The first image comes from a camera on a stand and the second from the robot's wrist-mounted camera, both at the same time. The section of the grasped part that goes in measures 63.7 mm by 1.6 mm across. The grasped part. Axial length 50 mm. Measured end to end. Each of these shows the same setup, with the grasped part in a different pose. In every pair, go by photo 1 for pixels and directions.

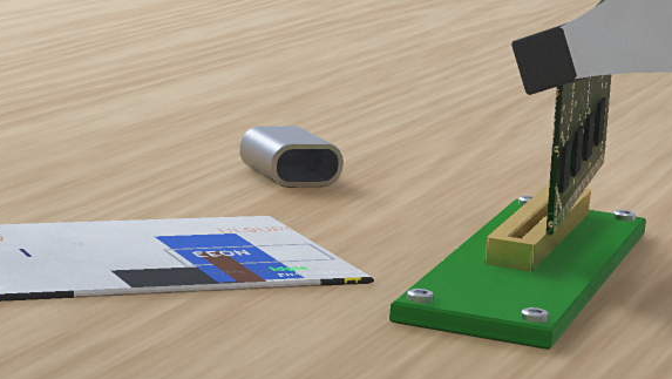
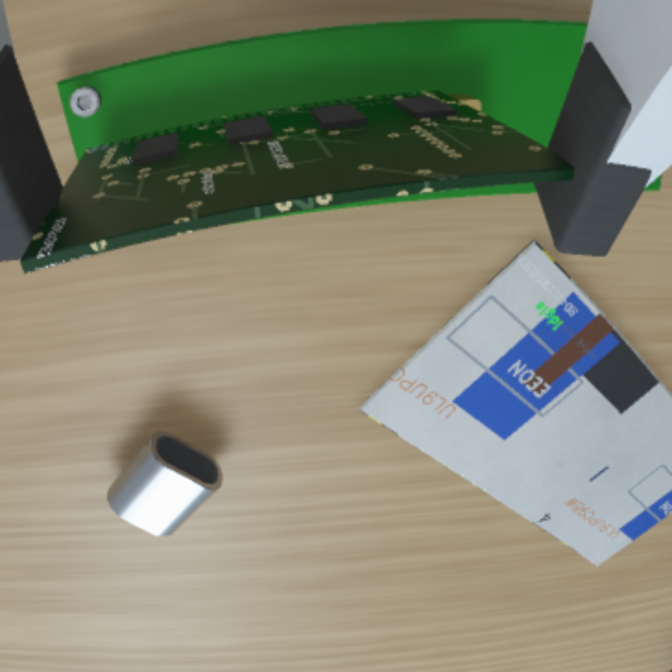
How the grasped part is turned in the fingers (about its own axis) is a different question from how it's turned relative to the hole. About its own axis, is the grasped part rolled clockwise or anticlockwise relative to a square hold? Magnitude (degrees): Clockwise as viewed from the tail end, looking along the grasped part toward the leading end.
anticlockwise, 7°
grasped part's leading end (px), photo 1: [576, 197]
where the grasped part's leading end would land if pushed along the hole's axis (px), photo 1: [574, 214]

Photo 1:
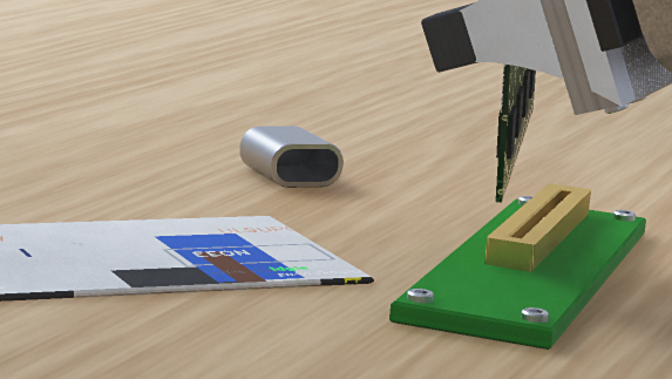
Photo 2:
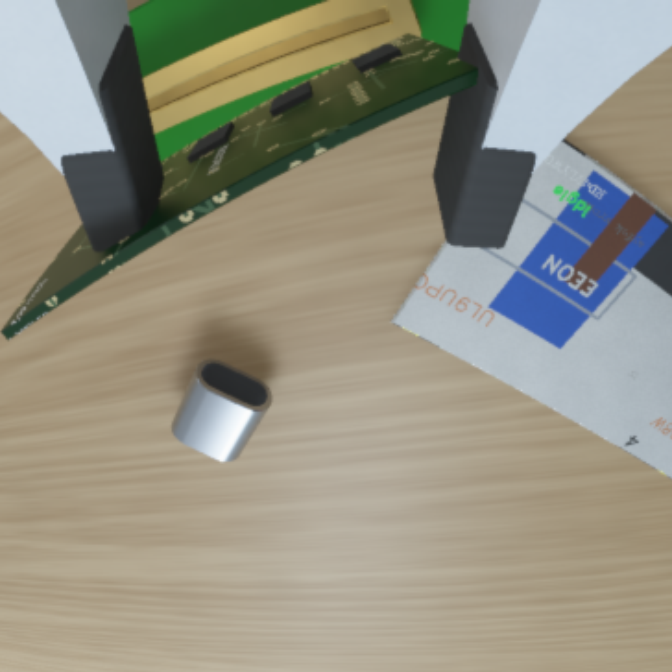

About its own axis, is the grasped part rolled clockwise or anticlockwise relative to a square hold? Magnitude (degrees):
anticlockwise, 28°
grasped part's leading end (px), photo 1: [515, 154]
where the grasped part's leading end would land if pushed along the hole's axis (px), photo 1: [508, 210]

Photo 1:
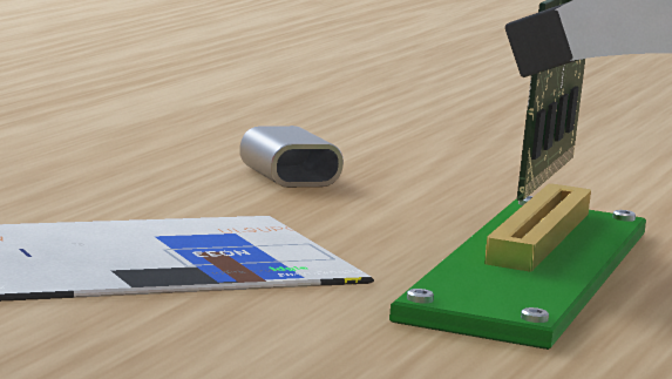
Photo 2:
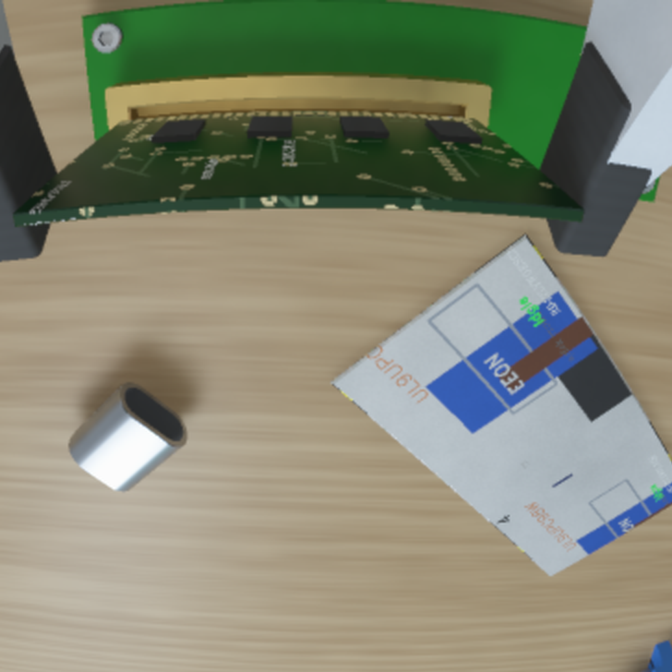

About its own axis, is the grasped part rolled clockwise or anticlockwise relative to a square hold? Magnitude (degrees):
0°
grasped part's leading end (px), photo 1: [546, 178]
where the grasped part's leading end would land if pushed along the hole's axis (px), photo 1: [542, 211]
